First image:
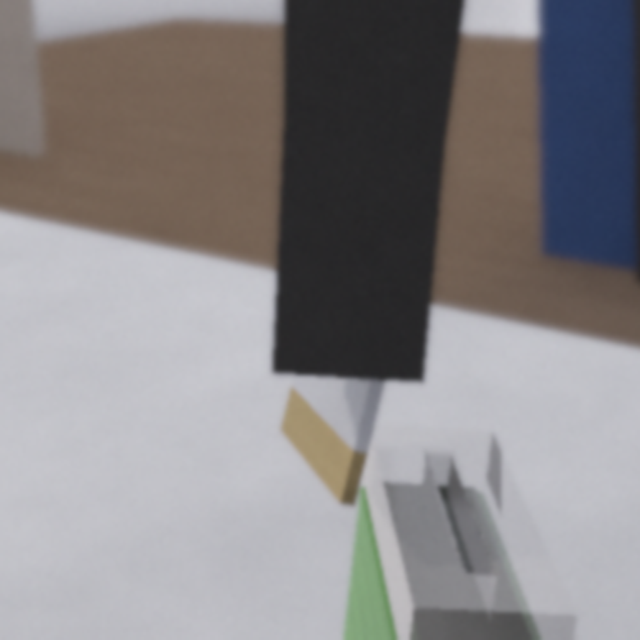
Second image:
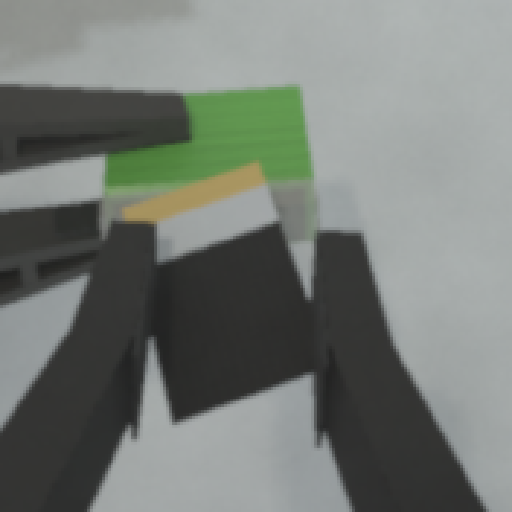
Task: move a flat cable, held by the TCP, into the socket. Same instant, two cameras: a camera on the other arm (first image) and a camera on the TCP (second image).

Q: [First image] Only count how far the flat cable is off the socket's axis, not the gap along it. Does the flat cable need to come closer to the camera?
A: No.

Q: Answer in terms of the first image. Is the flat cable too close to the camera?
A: Yes.

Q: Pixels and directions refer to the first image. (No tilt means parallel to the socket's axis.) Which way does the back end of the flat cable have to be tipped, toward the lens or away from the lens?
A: Toward the lens

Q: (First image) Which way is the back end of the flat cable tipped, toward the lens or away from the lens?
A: Away from the lens

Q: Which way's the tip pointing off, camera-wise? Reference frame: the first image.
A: Toward the camera.

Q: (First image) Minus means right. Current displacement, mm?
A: 12 mm

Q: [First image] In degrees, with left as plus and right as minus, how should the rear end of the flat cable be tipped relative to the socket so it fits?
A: +7°
